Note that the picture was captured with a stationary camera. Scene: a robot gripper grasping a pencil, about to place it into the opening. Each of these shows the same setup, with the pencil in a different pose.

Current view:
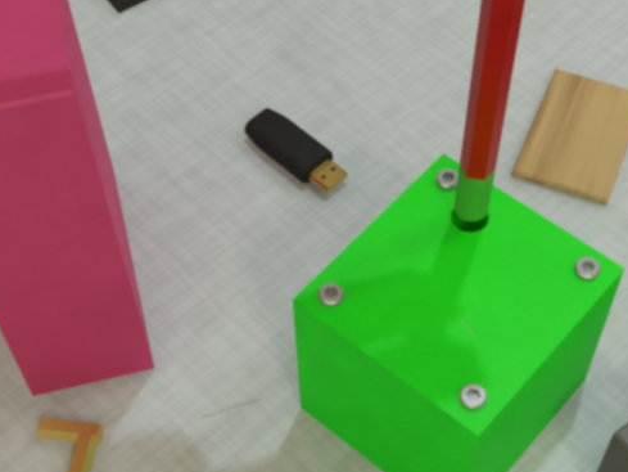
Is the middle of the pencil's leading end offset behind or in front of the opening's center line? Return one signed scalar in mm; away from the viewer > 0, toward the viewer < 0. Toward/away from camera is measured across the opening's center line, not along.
0

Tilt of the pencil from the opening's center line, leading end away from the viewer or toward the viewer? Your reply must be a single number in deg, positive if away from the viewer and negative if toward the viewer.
0.5
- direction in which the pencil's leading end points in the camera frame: [0.01, 0.53, 0.85]

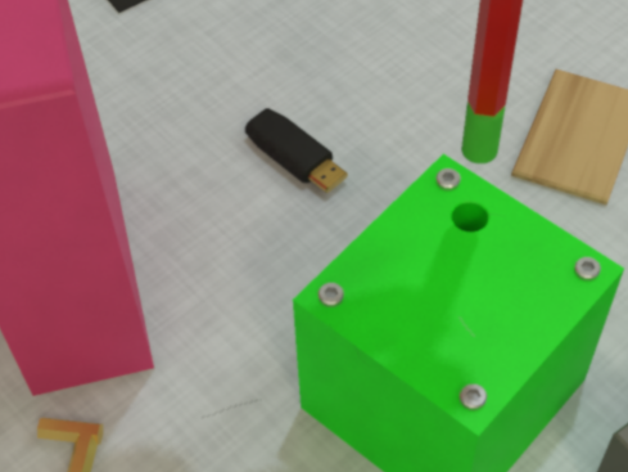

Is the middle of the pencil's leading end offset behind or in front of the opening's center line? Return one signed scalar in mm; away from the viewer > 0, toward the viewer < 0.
0

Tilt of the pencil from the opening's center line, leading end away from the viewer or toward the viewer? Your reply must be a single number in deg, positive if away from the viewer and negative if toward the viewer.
0.0
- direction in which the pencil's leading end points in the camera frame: [0.02, 0.53, 0.84]

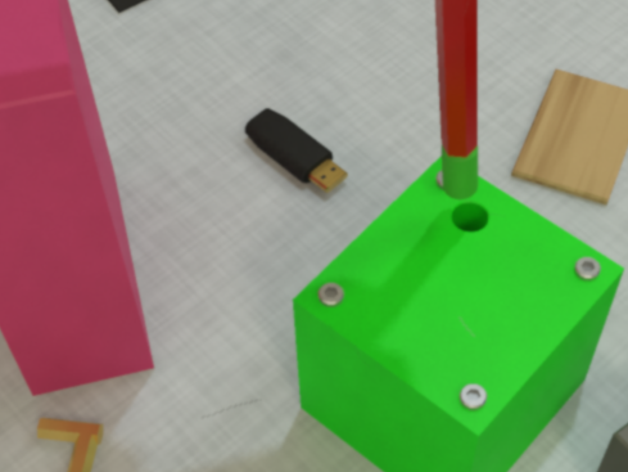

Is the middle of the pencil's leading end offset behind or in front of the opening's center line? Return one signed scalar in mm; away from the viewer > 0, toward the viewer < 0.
0

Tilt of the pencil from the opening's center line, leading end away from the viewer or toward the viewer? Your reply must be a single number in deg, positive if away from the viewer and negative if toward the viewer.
2.3
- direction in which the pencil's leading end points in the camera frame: [0.11, 0.51, 0.85]

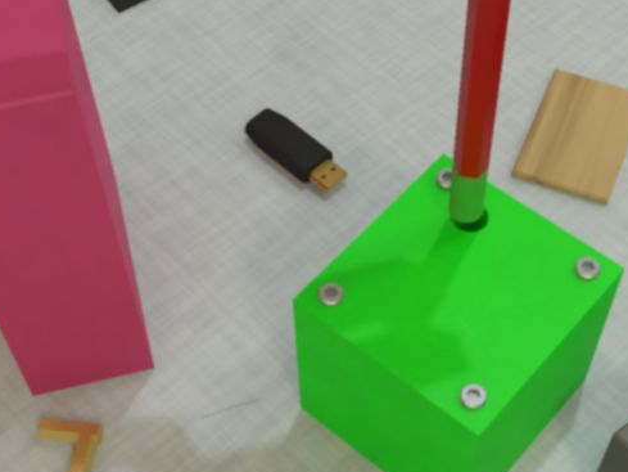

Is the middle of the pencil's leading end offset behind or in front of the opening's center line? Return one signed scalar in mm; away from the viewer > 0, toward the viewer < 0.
-2

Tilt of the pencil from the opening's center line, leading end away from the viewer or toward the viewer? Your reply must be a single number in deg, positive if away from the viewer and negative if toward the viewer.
-1.8
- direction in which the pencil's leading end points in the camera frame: [0.03, 0.56, 0.83]

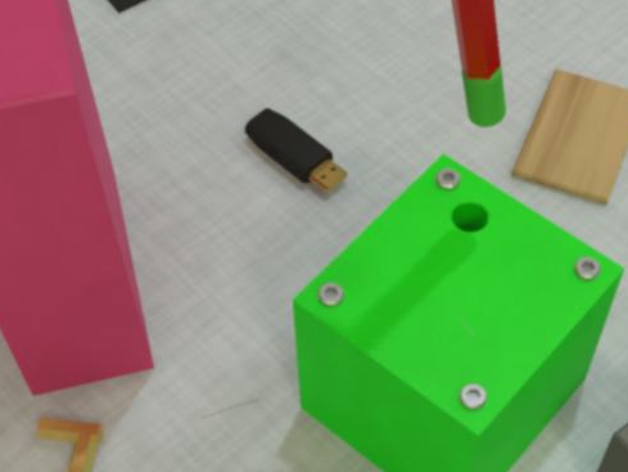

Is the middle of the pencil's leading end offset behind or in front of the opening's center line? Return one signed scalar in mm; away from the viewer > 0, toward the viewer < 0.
1

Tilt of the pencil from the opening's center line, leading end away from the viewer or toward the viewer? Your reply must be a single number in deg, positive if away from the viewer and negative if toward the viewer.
5.1
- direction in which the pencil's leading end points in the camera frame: [0.20, 0.48, 0.86]

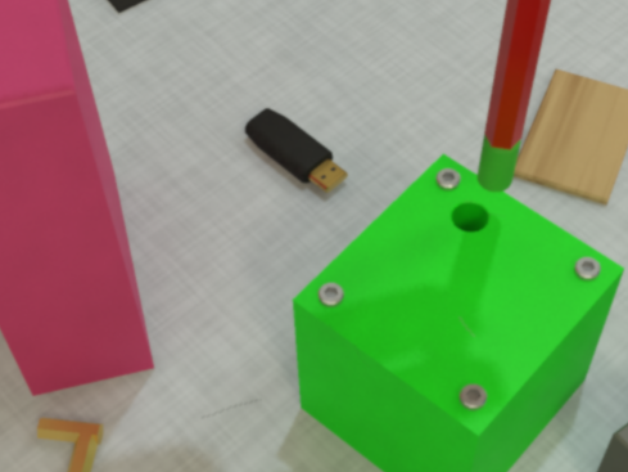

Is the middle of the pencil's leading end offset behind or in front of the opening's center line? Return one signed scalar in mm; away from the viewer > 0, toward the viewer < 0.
1

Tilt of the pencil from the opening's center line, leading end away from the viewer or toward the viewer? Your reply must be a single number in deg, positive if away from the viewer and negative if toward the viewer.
1.5
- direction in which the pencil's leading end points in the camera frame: [0.01, 0.51, 0.86]

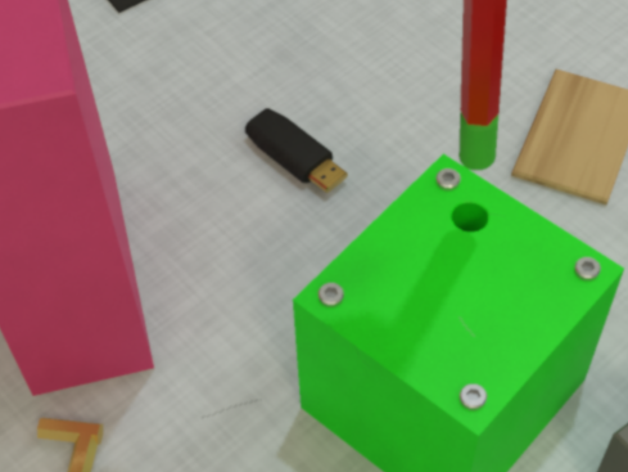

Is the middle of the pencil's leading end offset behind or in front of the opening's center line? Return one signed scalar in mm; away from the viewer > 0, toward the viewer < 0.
-1

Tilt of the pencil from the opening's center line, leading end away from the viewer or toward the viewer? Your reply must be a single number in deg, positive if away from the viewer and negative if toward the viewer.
3.7
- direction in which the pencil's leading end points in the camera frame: [0.08, 0.49, 0.87]

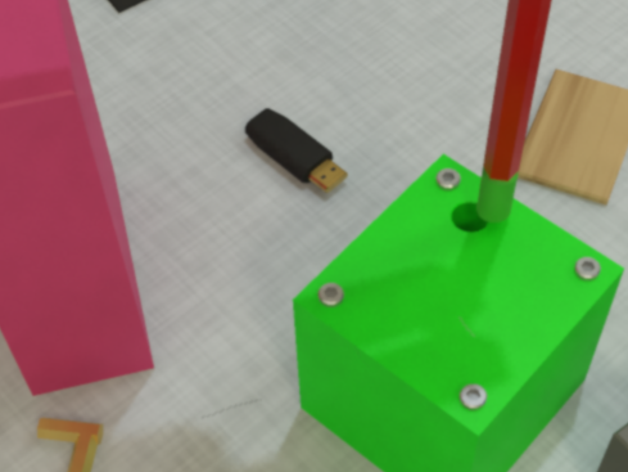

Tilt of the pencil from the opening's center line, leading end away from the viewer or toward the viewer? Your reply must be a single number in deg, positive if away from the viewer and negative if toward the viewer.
0.0
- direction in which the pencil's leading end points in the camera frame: [0.02, 0.53, 0.84]
